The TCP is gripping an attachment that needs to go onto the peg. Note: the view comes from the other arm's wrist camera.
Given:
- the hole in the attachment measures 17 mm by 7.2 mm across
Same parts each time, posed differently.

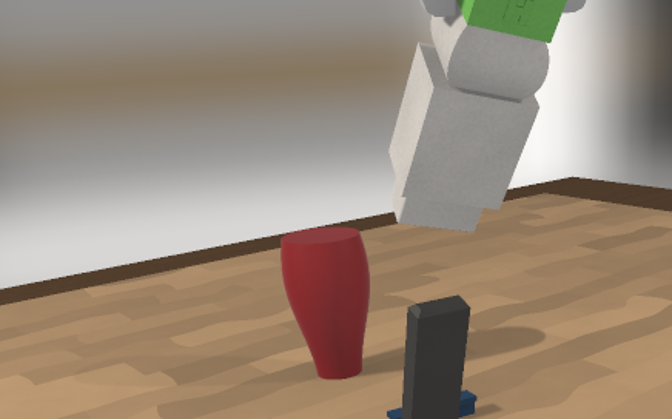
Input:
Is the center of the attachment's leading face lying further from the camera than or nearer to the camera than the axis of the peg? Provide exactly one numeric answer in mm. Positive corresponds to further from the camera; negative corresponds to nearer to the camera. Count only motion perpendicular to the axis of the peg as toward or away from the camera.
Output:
2.2

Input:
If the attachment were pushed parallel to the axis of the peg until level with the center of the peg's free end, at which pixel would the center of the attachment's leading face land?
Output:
[426, 296]

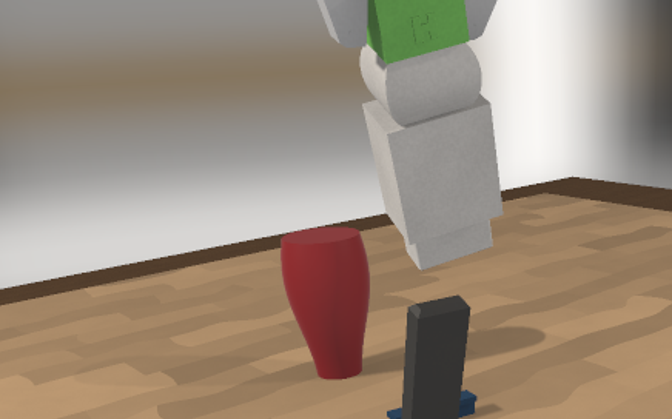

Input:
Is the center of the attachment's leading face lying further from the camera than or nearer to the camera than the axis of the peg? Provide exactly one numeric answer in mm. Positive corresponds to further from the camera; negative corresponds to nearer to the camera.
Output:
1.1

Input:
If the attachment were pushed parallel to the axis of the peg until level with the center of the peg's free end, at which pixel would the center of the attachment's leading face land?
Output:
[445, 300]

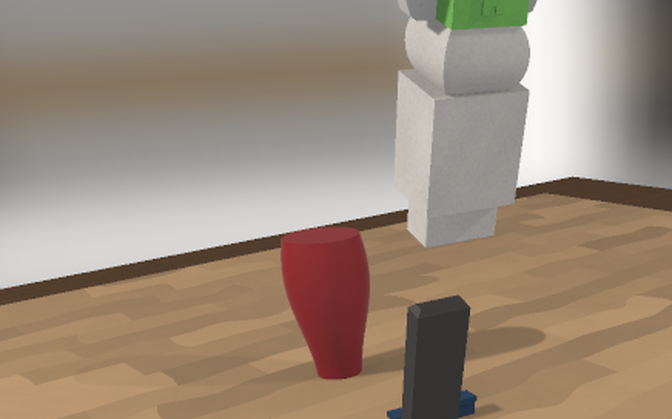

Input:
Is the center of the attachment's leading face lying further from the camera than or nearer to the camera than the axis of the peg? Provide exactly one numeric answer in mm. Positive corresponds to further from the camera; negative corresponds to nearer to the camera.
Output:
4.0

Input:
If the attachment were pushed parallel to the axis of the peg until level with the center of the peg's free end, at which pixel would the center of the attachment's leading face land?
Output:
[445, 294]

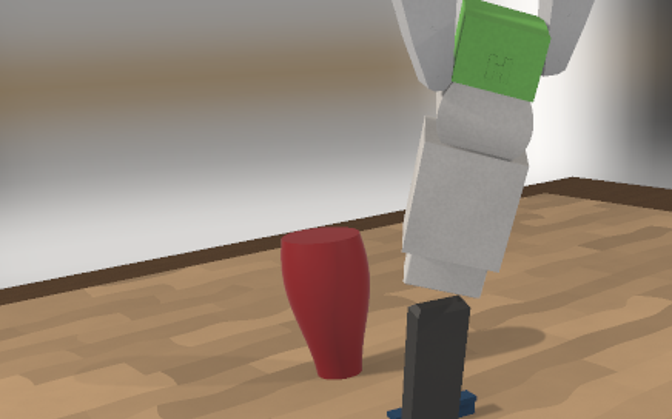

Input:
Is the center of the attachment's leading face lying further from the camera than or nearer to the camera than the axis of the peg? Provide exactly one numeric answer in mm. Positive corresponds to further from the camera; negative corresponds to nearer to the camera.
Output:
0.1

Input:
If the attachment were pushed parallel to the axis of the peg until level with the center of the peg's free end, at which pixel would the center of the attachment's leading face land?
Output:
[440, 302]

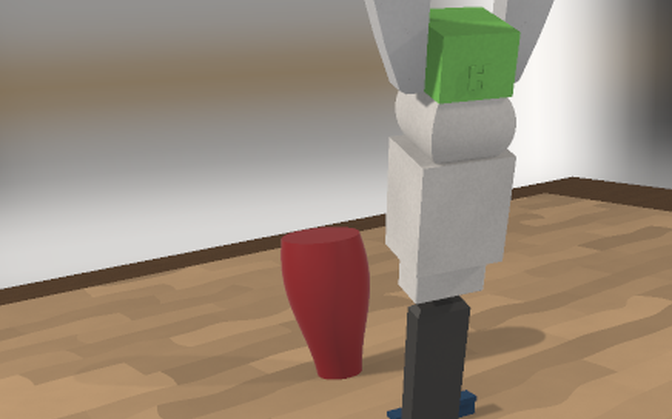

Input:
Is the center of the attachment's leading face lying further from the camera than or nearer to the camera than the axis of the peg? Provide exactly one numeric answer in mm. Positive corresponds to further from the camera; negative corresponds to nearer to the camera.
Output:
0.0

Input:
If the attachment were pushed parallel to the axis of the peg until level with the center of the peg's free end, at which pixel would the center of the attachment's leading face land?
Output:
[439, 302]

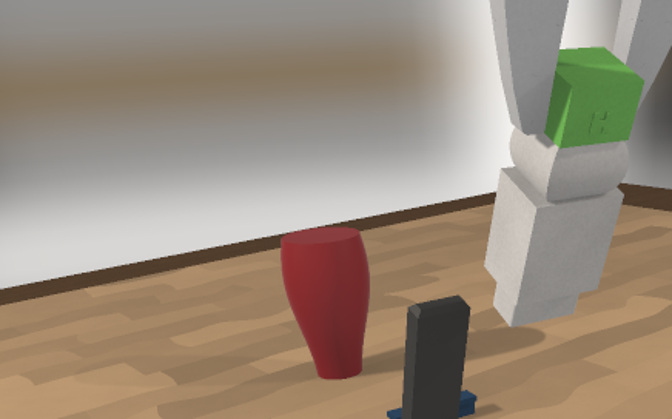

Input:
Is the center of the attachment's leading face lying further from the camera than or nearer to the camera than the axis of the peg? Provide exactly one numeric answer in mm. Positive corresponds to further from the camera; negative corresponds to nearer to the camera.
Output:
1.8

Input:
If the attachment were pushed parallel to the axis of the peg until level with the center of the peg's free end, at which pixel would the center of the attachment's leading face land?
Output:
[533, 311]

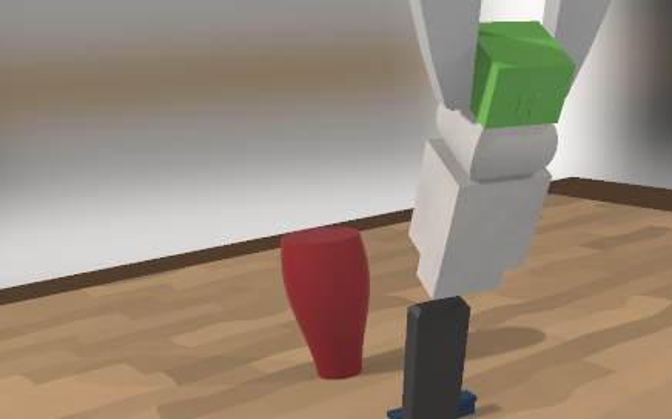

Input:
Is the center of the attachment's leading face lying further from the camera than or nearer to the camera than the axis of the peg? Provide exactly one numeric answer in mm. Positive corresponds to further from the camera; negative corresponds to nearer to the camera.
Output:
2.1

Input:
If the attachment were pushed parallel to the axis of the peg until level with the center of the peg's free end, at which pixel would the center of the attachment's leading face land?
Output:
[456, 299]

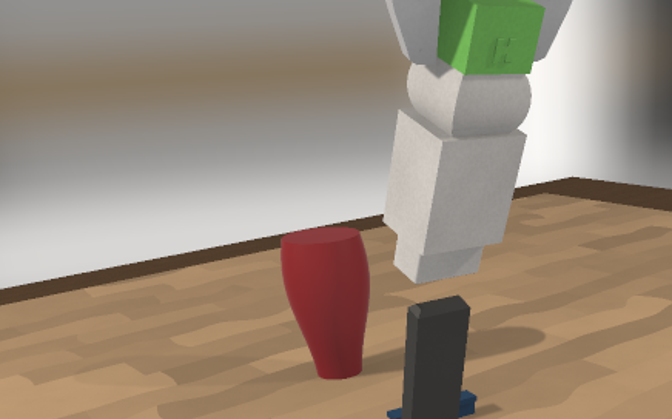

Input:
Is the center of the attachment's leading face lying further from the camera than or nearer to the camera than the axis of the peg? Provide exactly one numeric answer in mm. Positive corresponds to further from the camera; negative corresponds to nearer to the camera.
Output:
-1.0

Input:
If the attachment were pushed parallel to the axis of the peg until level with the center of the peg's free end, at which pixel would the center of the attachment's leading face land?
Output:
[433, 303]
